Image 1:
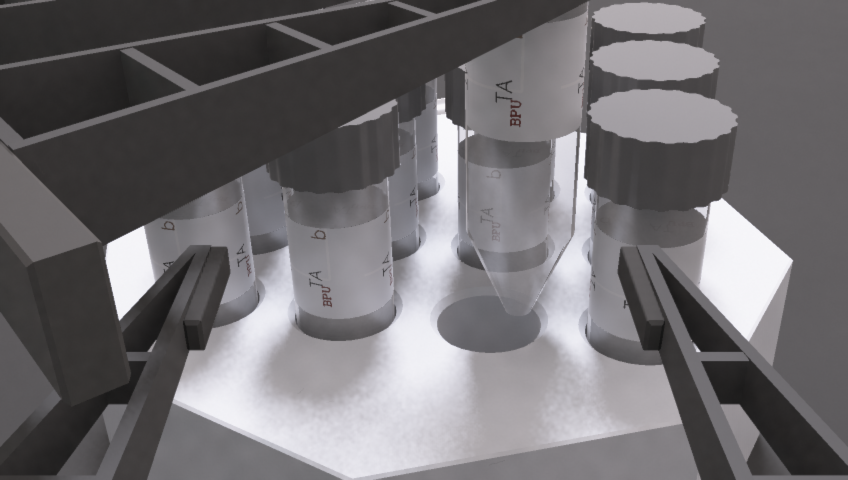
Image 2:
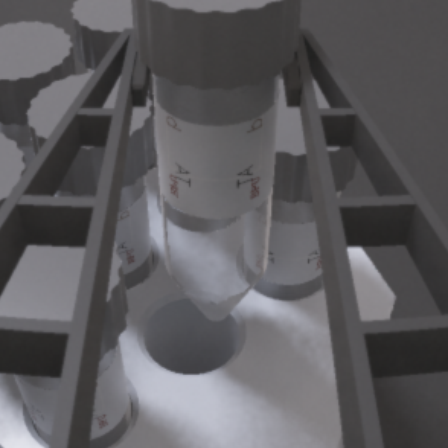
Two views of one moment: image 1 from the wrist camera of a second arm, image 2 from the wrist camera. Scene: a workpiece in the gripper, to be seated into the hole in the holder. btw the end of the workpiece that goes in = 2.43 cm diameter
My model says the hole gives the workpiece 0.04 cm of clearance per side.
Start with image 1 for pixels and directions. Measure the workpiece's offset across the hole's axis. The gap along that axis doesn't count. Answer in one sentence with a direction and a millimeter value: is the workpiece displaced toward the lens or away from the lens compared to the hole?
It is displaced 2.4 mm toward the lens.
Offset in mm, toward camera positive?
2.4 mm
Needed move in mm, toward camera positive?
-2.4 mm
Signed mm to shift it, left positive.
6.9 mm
